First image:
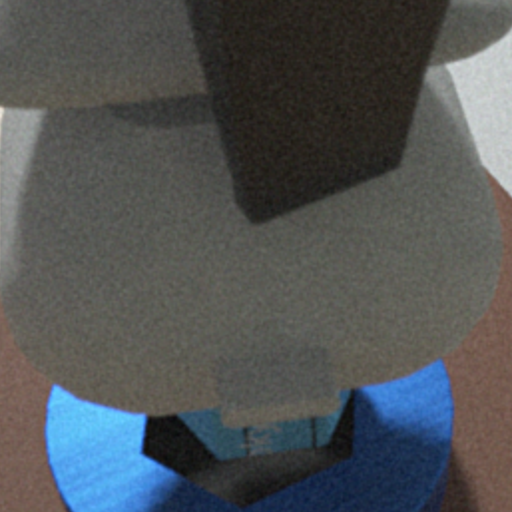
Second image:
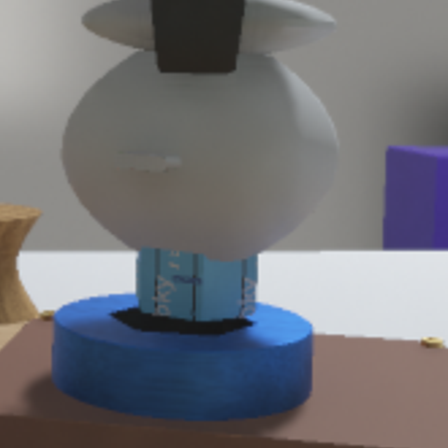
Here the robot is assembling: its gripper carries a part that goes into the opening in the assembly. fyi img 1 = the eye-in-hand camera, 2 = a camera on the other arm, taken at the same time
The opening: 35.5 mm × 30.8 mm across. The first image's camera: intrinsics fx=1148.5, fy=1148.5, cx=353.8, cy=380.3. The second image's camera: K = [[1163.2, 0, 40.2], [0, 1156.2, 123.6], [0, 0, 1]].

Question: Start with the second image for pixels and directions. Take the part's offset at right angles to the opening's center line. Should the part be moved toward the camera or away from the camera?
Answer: toward the camera

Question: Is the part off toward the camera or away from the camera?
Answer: away from the camera

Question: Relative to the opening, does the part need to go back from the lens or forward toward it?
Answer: Forward toward the lens, 1.0 mm.

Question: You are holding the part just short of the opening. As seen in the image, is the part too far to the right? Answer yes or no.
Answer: Yes

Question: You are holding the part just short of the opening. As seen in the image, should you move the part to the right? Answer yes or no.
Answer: No

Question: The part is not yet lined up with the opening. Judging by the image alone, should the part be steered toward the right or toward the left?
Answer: Toward the left
